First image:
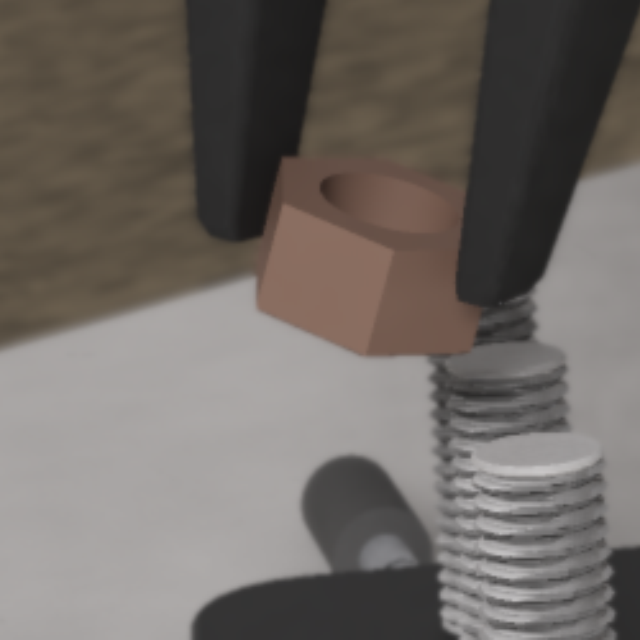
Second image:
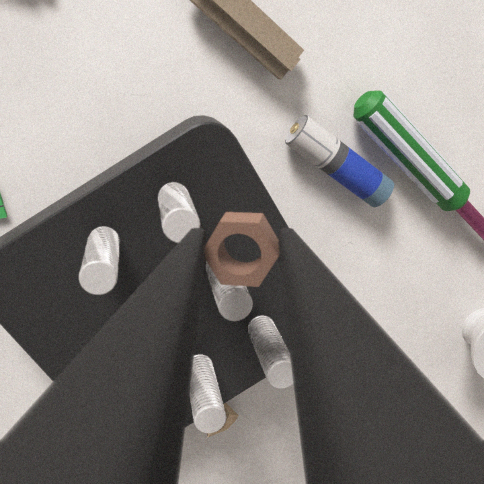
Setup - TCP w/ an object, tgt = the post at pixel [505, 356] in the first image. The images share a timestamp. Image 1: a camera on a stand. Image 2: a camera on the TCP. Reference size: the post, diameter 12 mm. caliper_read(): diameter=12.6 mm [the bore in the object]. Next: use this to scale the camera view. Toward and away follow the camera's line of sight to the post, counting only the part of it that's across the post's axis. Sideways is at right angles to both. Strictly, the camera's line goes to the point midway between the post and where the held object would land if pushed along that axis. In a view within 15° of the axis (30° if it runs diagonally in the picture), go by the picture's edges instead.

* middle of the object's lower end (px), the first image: (361, 308)
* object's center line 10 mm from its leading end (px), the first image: (388, 204)
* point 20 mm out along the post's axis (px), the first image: (494, 147)
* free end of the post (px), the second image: (235, 306)
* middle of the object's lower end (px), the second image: (244, 243)
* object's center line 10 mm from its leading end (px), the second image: (239, 254)
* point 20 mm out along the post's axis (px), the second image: (247, 335)
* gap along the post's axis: 10.8 mm
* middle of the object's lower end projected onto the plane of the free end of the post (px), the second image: (238, 231)
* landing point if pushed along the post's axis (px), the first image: (367, 428)
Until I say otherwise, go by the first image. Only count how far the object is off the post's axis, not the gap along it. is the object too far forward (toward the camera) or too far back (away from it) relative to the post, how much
too far forward, 22.9 mm
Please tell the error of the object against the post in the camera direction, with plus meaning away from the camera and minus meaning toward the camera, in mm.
-22.9 mm
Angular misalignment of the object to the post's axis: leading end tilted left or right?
left
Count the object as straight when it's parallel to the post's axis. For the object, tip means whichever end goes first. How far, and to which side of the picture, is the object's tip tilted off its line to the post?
17° to the left
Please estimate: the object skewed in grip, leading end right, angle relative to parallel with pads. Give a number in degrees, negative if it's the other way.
-9
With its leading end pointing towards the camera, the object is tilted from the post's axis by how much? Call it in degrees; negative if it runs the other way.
-10
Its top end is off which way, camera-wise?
Toward the camera.
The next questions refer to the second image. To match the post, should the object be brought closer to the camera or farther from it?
Farther
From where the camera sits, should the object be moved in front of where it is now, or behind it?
behind
